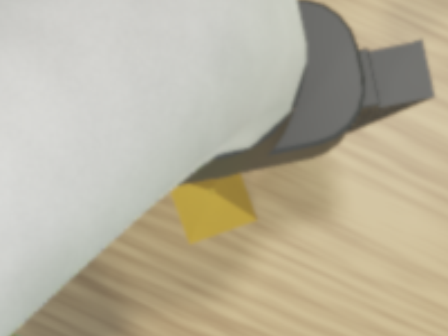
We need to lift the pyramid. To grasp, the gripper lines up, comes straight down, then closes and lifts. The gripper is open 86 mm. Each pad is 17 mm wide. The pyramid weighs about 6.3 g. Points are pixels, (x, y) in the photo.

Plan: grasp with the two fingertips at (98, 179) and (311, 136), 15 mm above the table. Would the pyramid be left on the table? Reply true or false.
true
